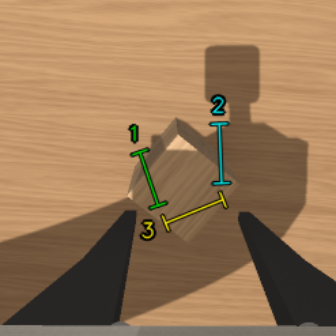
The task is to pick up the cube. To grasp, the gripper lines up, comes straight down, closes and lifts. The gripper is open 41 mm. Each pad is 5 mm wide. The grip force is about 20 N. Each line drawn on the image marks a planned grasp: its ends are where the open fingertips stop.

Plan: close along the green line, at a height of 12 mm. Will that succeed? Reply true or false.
false
